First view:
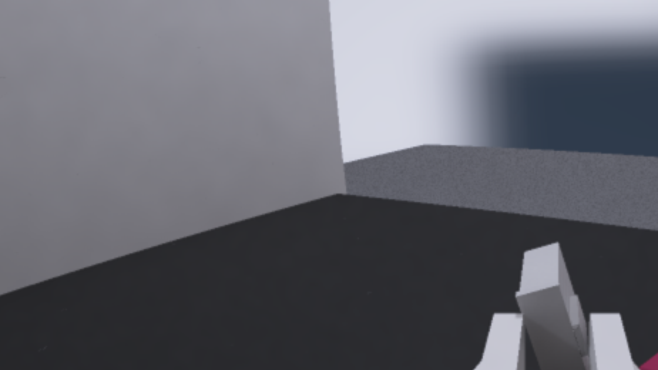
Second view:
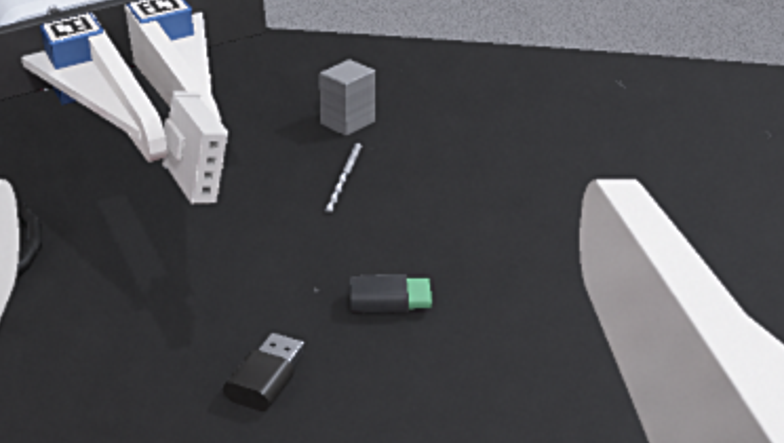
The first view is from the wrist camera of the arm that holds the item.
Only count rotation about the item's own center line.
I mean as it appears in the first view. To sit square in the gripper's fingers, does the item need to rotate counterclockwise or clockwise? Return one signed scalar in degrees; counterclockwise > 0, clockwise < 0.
-17
